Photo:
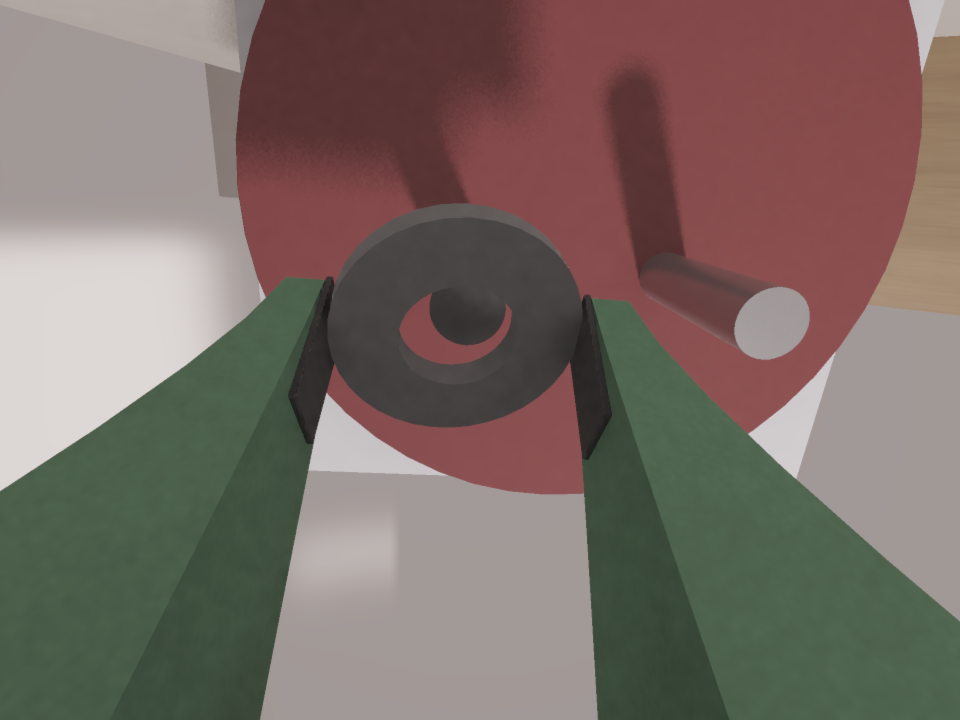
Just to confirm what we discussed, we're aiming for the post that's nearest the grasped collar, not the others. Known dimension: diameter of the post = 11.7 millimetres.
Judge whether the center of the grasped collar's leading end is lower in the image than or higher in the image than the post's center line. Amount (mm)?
higher, 0.5 mm
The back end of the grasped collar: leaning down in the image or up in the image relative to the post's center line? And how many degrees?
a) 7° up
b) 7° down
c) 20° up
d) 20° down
d
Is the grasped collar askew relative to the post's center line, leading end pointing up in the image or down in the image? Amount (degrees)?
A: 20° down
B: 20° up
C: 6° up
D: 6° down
B
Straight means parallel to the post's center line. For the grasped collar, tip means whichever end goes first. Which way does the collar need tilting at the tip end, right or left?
Right
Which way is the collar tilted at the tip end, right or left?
Left
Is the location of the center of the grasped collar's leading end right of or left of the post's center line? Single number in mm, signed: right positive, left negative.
-1.7
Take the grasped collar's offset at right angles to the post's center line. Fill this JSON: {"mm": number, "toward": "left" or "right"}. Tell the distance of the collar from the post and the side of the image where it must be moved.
{"mm": 1.7, "toward": "right"}
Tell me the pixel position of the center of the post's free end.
[467, 308]
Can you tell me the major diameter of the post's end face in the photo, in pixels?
76 px
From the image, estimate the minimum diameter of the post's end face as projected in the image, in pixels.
74 px
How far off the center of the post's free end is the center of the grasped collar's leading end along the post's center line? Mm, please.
Unclear from nearly end-on: probably 3 to 14 mm. A side view would settle it.
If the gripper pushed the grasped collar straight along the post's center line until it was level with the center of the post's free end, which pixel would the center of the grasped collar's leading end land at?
[456, 305]
